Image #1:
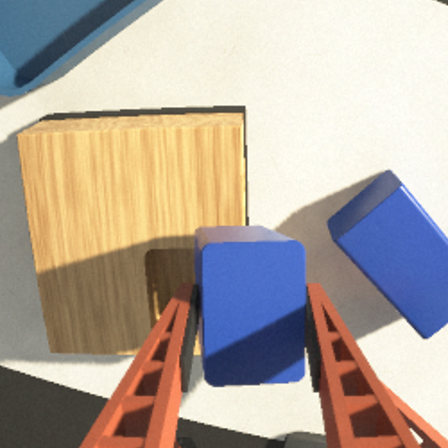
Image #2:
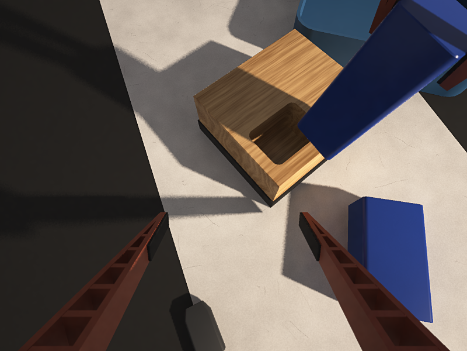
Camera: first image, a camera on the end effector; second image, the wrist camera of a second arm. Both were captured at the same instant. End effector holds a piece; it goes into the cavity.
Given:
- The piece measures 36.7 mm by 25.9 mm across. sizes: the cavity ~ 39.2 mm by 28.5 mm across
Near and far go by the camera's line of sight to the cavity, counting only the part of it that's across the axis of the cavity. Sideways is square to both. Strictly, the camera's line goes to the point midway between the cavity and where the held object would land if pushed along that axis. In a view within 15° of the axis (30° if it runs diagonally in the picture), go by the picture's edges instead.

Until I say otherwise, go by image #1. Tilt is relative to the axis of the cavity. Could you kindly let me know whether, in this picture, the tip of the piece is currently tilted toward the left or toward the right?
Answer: The tip is tilted toward the left.
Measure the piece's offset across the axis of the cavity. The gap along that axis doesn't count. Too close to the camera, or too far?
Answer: Too close.
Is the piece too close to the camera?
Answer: Yes.
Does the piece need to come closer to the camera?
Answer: No.
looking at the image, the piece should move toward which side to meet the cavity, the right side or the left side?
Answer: the left side
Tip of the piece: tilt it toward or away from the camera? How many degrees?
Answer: Toward, 17°
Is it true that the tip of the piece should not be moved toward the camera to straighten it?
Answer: No
